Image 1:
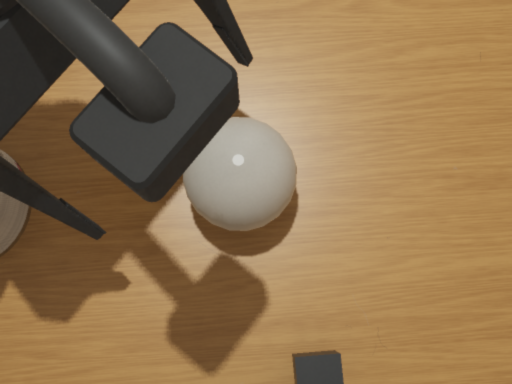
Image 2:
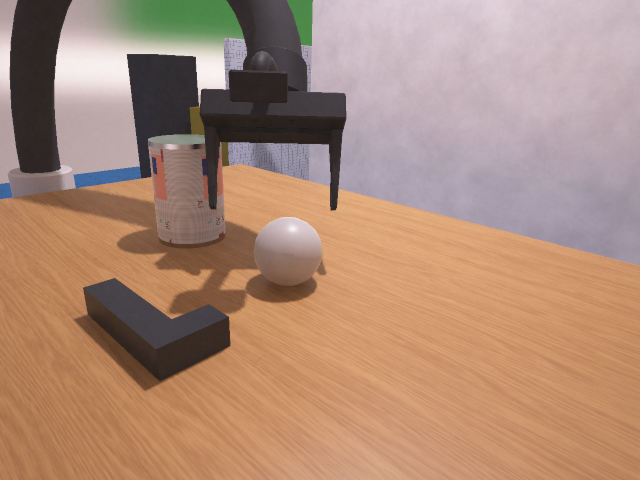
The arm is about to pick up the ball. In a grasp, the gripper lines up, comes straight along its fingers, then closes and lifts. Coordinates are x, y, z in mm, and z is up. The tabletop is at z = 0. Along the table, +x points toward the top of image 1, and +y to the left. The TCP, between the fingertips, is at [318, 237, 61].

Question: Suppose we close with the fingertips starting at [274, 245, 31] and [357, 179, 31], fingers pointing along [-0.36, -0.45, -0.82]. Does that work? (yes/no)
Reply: yes

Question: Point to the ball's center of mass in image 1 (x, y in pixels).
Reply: [240, 174]
